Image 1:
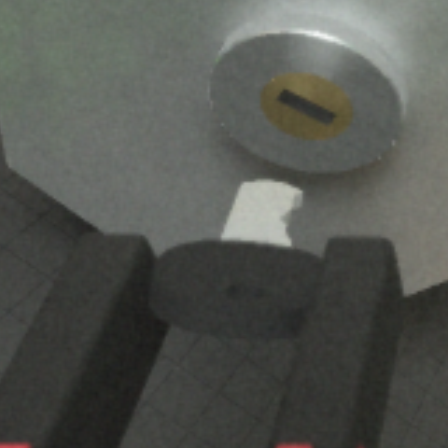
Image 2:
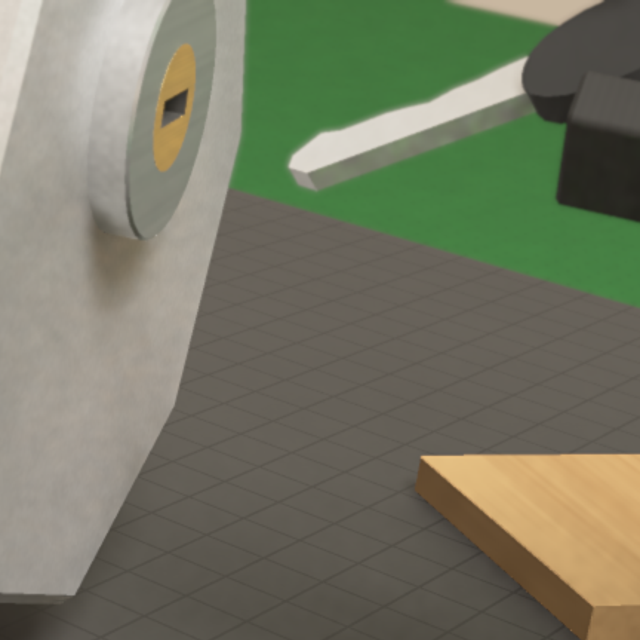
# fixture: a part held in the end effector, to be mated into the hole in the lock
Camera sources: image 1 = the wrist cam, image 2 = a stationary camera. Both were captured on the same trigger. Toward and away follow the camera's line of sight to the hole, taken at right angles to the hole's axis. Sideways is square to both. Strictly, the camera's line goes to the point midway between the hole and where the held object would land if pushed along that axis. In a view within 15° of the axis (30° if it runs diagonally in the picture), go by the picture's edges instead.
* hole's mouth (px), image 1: (306, 107)
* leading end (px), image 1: (273, 189)
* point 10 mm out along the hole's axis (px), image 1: (292, 149)
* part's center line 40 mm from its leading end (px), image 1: (246, 292)
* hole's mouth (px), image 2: (174, 108)
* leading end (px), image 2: (295, 170)
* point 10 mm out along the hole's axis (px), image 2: (258, 123)
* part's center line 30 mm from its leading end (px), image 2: (544, 78)
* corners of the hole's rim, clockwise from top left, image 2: (163, 101), (188, 87), (184, 114), (160, 129)
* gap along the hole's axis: 15.0 mm
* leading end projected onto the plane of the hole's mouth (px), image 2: (170, 145)
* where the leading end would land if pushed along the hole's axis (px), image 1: (296, 124)
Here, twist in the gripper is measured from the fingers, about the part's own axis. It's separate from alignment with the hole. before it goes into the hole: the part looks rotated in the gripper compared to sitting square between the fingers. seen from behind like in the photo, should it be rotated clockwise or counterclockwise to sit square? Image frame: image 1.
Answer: counterclockwise
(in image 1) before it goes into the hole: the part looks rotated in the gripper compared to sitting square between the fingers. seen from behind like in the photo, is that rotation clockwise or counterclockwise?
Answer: clockwise
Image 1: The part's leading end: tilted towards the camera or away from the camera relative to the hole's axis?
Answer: away
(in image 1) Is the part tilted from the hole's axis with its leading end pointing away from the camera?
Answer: yes
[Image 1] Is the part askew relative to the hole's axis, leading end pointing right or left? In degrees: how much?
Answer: left, 2°
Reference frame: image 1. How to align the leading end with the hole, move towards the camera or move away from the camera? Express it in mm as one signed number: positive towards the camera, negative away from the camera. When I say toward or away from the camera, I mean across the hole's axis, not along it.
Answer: 4.4
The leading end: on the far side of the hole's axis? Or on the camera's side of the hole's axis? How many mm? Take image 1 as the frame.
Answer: far side, 4.4 mm
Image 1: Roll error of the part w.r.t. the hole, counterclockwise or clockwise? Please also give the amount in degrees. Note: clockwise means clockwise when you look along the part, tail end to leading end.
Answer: counterclockwise, 21°
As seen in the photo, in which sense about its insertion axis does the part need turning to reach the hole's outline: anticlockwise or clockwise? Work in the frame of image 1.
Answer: clockwise
